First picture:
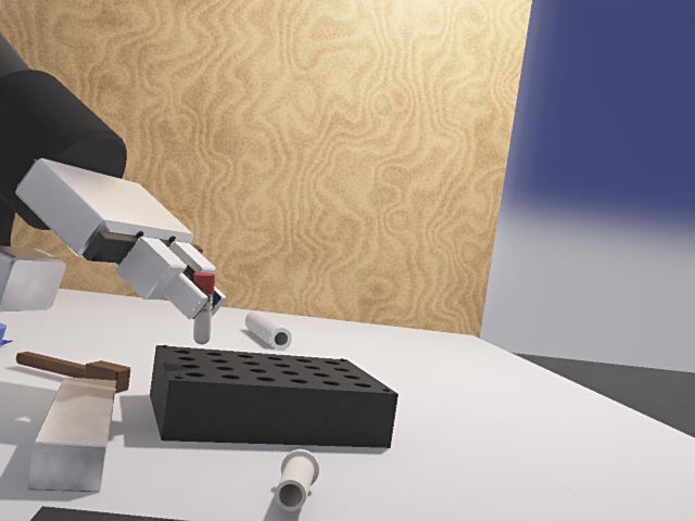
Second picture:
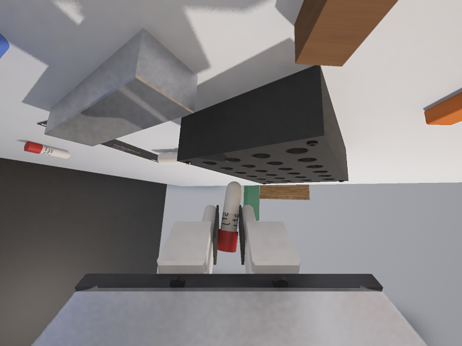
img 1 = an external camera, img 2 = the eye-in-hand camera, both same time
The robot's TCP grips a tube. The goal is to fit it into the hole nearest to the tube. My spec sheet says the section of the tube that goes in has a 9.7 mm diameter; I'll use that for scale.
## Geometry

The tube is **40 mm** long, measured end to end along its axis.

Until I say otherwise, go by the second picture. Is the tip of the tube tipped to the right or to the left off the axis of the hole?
right
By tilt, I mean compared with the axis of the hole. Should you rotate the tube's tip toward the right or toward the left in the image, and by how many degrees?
Toward the left, 5°
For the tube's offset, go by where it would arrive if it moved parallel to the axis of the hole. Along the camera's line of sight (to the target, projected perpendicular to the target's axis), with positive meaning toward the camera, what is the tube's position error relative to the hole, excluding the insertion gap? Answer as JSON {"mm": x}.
{"mm": -4.0}
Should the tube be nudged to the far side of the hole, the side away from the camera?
No
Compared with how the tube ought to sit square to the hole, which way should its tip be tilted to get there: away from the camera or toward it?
Toward it
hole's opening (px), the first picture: [190, 366]
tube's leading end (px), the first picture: [201, 344]
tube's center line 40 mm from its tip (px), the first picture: [204, 274]
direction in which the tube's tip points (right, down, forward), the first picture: [-0.07, 0.99, 0.13]
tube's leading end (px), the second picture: [235, 181]
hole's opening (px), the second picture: [232, 160]
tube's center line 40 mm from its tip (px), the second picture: [226, 249]
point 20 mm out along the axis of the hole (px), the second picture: [230, 192]
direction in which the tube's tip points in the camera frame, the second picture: [0.14, -0.96, 0.25]
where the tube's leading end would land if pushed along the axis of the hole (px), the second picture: [235, 161]
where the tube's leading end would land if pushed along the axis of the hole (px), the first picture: [198, 366]
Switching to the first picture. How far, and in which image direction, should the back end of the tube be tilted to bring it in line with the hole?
5° to the right
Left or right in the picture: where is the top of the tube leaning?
Left
